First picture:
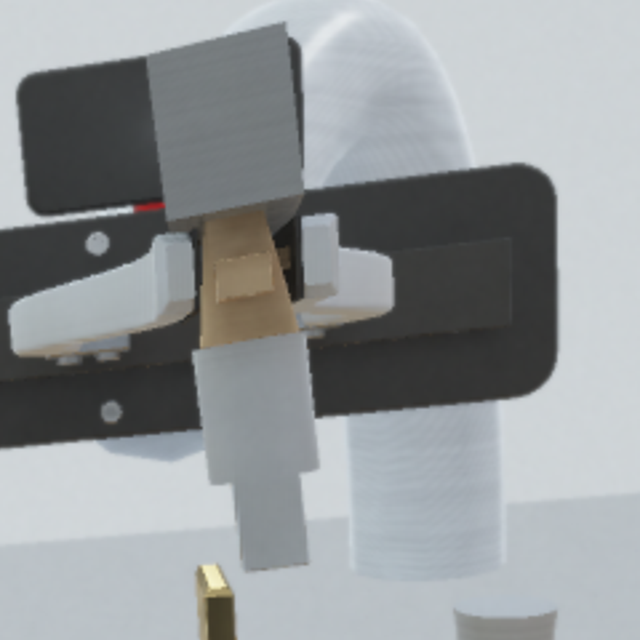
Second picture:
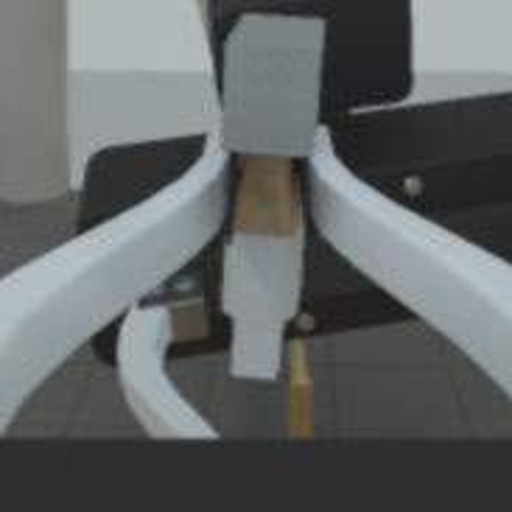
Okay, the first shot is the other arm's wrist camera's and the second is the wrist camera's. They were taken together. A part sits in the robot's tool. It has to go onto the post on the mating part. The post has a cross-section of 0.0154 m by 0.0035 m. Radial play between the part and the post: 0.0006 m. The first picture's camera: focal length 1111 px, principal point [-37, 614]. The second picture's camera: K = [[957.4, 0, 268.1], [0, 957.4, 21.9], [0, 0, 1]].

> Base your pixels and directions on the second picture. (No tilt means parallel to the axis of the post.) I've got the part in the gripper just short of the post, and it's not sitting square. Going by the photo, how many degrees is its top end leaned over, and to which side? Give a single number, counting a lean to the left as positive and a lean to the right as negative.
-4°

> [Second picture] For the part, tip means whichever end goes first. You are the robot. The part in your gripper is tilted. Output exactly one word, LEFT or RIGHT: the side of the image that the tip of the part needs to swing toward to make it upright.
RIGHT

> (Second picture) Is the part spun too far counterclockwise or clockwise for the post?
Clockwise

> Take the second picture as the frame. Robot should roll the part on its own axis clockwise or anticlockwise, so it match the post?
anticlockwise

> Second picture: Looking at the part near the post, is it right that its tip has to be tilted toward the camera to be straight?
Yes

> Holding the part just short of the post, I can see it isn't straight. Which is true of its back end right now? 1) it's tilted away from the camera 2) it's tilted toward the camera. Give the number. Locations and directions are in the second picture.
2

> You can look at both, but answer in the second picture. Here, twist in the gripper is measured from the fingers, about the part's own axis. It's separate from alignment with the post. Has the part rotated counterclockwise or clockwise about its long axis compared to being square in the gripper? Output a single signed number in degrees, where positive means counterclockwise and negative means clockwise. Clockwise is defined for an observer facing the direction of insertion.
-5

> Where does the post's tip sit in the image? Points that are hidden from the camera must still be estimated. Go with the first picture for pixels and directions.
[213, 575]

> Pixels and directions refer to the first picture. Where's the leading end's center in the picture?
[272, 557]

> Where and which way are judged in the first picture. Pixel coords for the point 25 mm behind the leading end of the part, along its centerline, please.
[247, 350]

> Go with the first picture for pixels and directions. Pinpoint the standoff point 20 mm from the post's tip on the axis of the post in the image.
[203, 412]

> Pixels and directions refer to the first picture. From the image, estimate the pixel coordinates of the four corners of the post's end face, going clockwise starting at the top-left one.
[197, 565], [218, 563], [230, 587], [207, 589]

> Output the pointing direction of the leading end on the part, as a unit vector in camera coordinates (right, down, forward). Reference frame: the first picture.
[0.16, 0.97, 0.16]

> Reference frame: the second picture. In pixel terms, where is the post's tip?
[300, 357]

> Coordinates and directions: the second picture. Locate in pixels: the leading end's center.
[258, 348]

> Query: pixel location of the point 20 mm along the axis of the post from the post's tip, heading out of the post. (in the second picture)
[300, 246]

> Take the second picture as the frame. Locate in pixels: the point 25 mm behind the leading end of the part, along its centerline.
[267, 212]

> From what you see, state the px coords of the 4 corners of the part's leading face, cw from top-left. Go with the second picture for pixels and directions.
[243, 319], [284, 323], [276, 381], [230, 376]

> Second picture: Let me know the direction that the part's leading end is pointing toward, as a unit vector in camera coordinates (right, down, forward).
[-0.06, 0.98, 0.18]

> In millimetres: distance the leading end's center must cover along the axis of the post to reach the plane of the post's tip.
2 mm

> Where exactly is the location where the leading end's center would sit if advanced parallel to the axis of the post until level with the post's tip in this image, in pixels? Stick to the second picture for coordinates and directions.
[258, 357]

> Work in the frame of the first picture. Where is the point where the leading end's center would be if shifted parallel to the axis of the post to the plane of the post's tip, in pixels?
[272, 571]

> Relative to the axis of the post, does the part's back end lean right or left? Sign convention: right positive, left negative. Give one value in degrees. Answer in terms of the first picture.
-4

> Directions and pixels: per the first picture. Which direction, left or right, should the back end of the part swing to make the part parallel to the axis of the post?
right
